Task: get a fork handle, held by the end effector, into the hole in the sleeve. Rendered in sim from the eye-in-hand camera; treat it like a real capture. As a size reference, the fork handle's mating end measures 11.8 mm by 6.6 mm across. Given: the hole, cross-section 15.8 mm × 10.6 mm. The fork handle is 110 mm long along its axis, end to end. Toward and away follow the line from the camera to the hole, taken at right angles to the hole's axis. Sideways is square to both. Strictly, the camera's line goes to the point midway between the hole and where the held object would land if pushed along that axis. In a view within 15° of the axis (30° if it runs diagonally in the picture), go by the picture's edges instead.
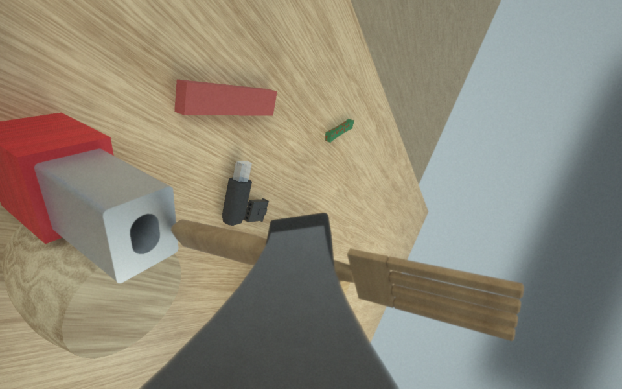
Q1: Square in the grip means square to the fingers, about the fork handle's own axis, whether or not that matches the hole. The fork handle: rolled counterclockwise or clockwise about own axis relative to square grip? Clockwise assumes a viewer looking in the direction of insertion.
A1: counterclockwise

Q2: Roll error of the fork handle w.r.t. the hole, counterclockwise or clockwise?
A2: counterclockwise

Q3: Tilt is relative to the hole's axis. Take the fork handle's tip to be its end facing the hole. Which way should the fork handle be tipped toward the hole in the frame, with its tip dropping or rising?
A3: rising

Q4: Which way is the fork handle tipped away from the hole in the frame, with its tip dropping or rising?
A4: dropping

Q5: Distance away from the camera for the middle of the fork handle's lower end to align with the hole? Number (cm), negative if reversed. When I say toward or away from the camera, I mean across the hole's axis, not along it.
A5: -0.99

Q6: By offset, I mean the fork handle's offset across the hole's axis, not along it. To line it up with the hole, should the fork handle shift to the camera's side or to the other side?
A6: the camera's side

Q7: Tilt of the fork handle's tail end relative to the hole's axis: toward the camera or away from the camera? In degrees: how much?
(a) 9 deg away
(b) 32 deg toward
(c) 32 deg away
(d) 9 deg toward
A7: d
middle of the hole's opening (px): (145, 234)
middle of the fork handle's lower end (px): (177, 231)
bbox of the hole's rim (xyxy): [129, 213, 160, 254]
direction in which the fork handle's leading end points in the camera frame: [-0.86, -0.11, 0.50]
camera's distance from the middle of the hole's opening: 13.2 cm
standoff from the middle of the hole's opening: 0.17 cm
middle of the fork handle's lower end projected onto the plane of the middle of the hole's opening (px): (174, 229)
